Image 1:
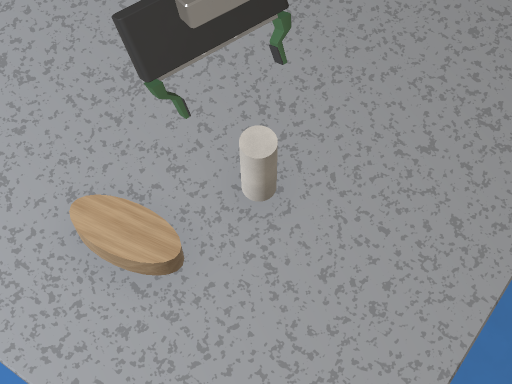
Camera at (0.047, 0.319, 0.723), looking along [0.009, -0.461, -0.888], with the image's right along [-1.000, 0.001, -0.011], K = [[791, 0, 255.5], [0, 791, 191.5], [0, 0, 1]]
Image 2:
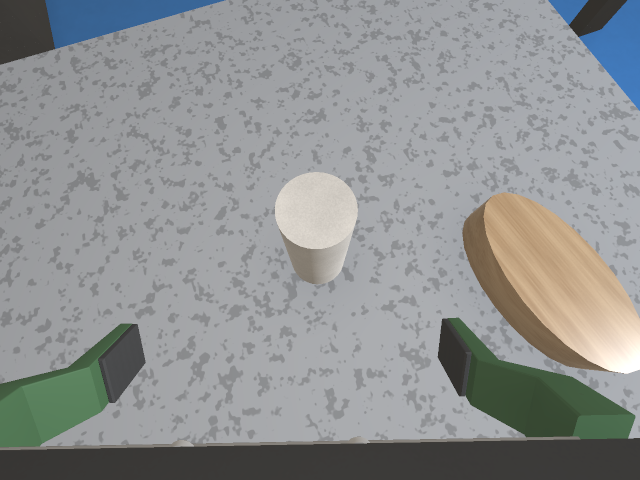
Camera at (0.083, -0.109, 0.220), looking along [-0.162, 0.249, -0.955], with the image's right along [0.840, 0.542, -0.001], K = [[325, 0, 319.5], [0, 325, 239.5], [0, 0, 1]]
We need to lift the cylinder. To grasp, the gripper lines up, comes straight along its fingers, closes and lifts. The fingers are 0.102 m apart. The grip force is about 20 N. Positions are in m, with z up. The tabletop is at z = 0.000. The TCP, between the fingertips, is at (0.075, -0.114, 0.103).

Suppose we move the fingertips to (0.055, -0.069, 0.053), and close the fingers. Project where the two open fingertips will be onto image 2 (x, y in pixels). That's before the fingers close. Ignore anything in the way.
(219, 247) and (411, 244)

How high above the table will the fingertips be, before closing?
0.053 m

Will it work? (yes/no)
yes

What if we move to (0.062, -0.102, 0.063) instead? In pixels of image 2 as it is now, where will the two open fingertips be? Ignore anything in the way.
(183, 305) and (397, 301)

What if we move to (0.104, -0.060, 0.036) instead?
(308, 288) and (487, 285)

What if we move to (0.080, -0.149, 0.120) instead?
(33, 471) and (421, 463)

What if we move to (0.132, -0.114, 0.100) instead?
(280, 443) and (594, 437)
